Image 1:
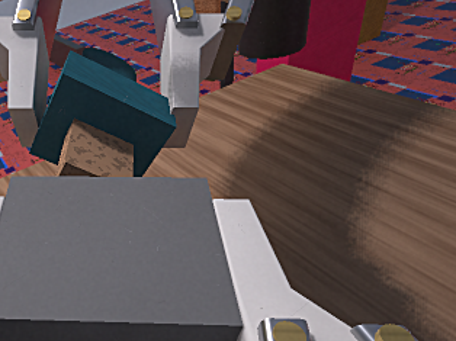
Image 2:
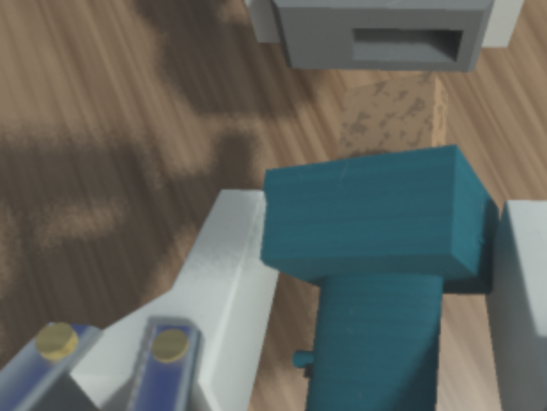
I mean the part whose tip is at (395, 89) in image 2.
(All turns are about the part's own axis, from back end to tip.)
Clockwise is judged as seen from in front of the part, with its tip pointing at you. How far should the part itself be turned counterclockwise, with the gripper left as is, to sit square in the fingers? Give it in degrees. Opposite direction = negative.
25.5
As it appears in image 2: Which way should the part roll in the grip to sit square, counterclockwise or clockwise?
Clockwise
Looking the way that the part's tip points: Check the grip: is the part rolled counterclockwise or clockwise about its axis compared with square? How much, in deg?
Counterclockwise, 25.5°
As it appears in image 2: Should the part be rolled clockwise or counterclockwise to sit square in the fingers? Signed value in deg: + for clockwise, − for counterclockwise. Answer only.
25.5
